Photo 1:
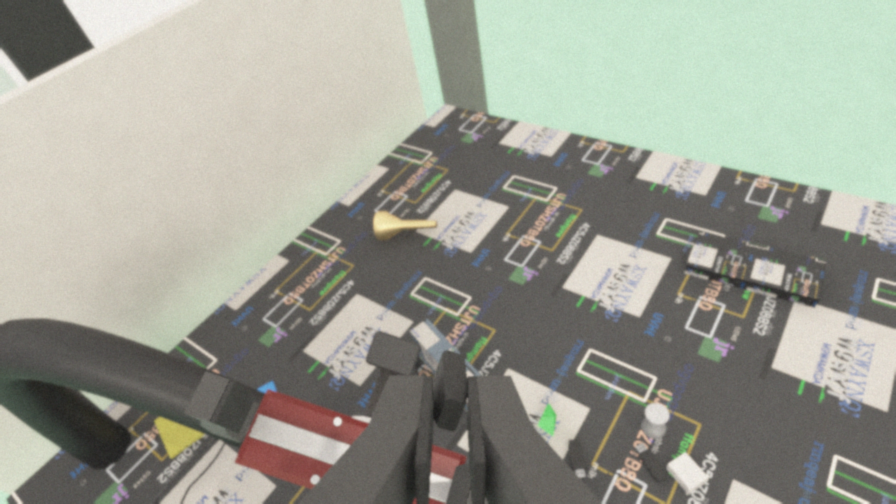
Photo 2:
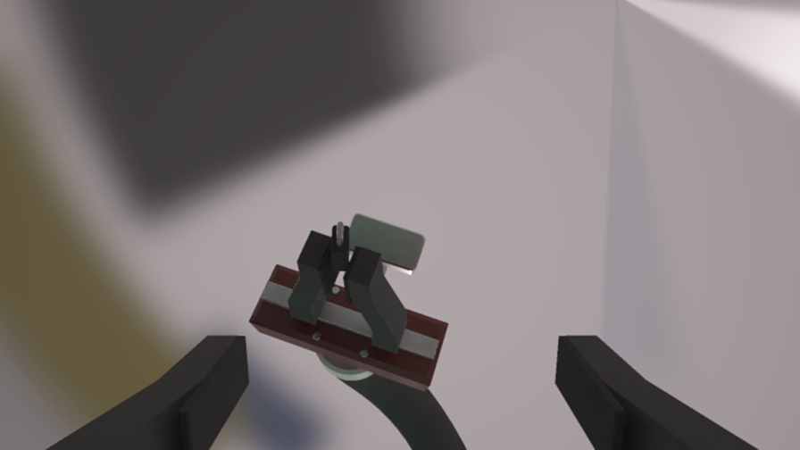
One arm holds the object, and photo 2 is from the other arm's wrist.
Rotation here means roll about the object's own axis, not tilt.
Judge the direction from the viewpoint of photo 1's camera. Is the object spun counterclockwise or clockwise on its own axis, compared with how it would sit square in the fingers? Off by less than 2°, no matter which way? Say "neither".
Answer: clockwise

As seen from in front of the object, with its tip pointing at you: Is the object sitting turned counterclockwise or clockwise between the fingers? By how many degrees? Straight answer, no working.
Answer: counterclockwise, 18.9°

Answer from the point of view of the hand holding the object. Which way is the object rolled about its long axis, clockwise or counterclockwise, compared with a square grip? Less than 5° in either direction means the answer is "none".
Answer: clockwise

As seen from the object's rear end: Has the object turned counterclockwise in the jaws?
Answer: no
